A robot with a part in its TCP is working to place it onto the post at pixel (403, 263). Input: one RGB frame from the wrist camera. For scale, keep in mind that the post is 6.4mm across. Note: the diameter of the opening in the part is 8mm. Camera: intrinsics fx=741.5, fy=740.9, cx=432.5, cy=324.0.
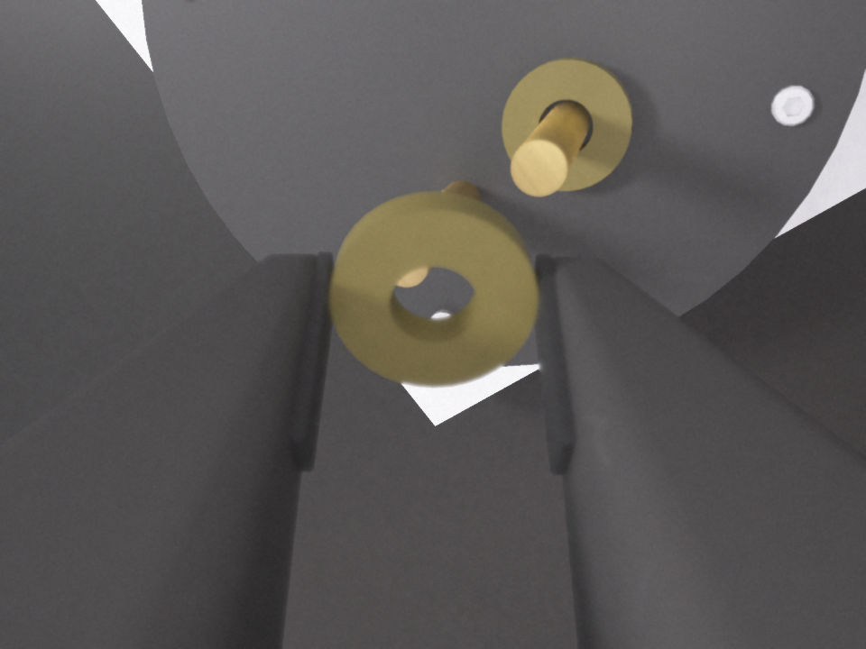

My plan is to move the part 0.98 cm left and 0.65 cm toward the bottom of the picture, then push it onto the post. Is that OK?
No. Swing the part's back end 15 degrees left and 8 degrees toward the top of the picture, pivoting on its leading end. Then make that move, and slide it straight on.

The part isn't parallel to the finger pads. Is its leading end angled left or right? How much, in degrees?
0 degrees
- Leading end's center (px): (434, 282)
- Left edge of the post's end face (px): (379, 261)
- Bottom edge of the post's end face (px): (404, 286)
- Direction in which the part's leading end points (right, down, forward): [0.01, -0.54, 0.84]
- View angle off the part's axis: 30 degrees
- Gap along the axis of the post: 2.11 cm
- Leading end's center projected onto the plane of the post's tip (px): (480, 220)
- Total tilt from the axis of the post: 17 degrees
